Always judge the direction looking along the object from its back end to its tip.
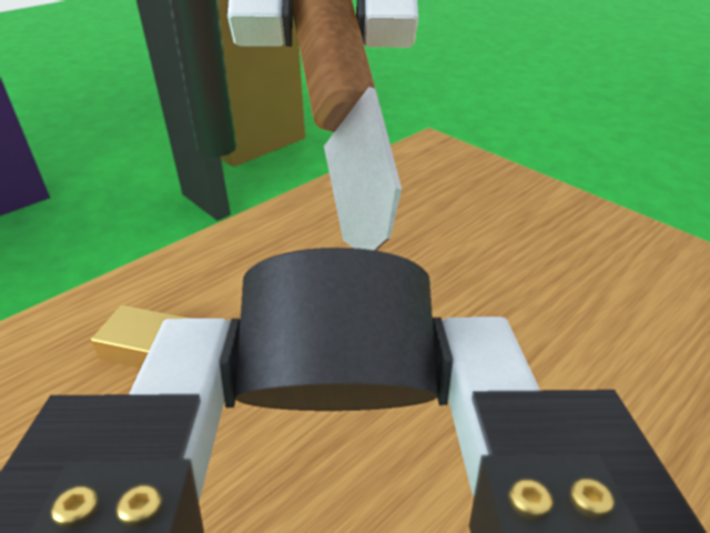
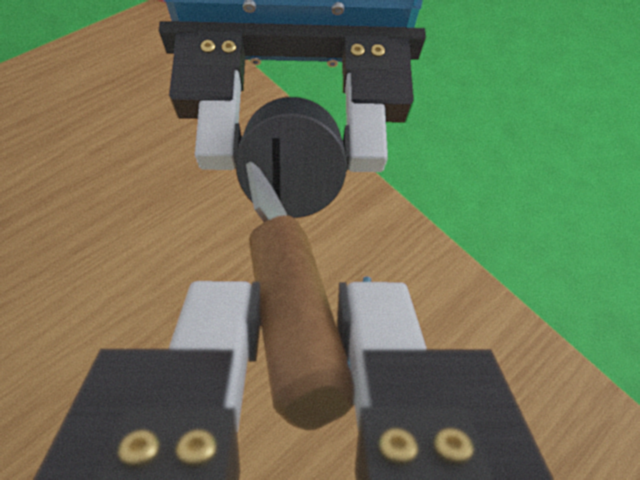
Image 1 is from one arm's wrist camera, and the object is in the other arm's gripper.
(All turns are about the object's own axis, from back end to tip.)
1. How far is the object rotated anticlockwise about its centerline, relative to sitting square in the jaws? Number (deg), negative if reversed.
+29
